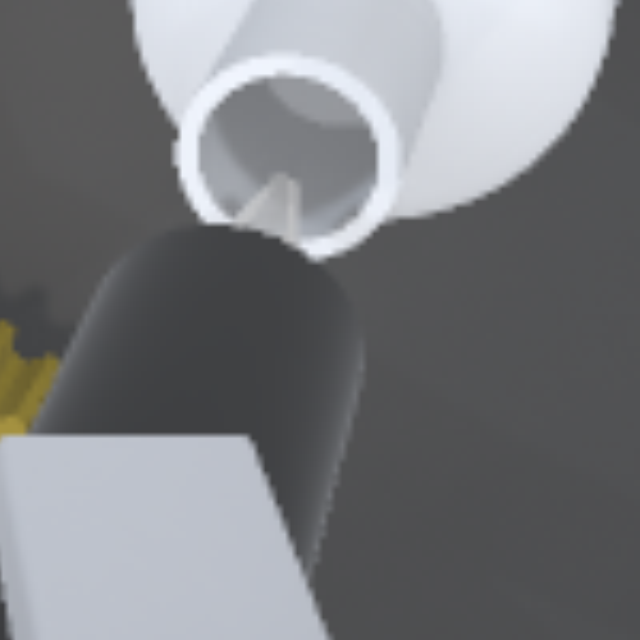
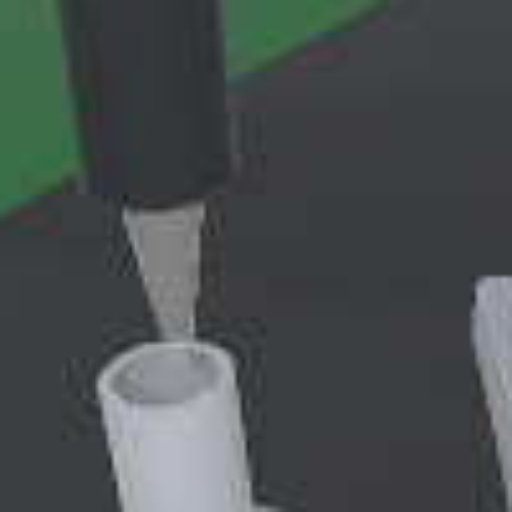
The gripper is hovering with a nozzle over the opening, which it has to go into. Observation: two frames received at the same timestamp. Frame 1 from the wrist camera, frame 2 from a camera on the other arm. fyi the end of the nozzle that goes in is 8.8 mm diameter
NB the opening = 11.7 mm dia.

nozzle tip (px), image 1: (283, 186)
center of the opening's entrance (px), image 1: (287, 159)
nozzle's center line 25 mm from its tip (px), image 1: (215, 370)
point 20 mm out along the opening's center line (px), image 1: (224, 288)
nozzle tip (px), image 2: (182, 371)
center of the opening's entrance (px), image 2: (165, 376)
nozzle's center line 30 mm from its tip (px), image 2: (150, 102)
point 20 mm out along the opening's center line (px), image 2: (137, 205)
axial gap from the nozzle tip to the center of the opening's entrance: 0.2 mm
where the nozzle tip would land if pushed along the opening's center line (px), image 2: (182, 373)
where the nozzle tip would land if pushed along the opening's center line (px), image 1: (283, 185)

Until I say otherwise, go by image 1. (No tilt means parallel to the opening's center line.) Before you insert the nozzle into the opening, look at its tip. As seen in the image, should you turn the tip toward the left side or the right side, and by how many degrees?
The right side, 2 degrees

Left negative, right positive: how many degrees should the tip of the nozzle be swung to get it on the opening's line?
2°

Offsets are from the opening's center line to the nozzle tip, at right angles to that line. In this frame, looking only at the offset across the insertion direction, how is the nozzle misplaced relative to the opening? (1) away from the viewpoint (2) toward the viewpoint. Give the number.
1

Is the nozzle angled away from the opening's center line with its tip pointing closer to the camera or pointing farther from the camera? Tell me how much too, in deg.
closer, 1°
